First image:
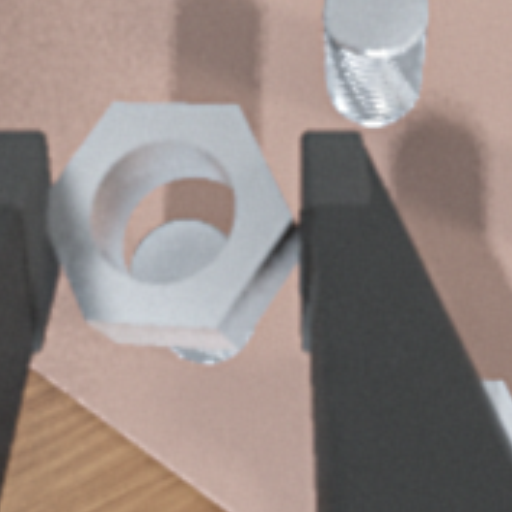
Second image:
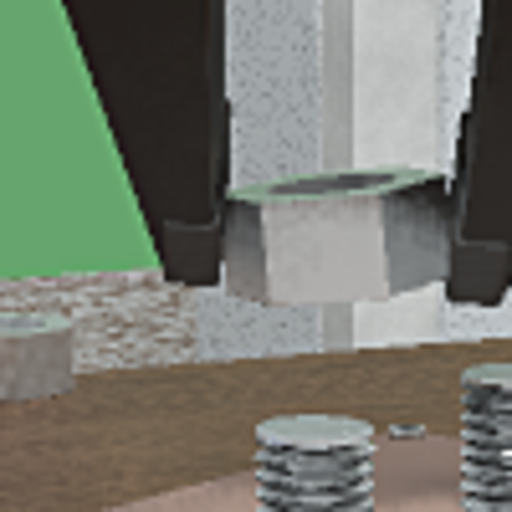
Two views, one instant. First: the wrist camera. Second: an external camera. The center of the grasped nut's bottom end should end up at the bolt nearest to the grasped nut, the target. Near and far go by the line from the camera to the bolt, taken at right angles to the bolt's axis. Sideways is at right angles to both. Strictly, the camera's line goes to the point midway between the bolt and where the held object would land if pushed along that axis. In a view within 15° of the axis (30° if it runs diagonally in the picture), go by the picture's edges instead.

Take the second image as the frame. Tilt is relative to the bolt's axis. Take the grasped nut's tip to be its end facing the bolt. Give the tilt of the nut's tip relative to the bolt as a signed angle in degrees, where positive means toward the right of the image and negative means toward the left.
+5.4°
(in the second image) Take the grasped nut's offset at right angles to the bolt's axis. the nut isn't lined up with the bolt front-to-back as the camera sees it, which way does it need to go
back, away from the camera
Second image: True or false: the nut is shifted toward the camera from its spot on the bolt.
True
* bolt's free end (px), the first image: (183, 271)
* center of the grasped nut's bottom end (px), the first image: (189, 242)
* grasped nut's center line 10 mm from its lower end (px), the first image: (170, 219)
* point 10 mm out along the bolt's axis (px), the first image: (173, 252)
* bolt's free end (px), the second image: (314, 426)
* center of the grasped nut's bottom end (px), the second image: (340, 285)
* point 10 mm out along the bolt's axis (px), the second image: (314, 353)
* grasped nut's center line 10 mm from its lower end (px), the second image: (333, 211)
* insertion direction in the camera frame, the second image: [0.04, 0.99, 0.16]
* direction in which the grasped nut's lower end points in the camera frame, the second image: [0.13, 0.98, 0.14]
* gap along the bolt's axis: 19.3 mm
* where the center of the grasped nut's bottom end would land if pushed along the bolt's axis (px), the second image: (340, 429)
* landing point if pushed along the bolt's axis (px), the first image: (207, 280)
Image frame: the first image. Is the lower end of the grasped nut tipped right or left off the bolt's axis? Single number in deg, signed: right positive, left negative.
4.9
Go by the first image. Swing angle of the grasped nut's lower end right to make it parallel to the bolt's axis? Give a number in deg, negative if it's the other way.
-4.9
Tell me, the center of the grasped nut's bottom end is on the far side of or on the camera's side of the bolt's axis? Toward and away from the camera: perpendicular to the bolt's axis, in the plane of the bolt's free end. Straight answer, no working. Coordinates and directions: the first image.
camera's side
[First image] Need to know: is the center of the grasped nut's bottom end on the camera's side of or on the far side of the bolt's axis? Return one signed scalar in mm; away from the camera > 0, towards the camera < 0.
-2.7
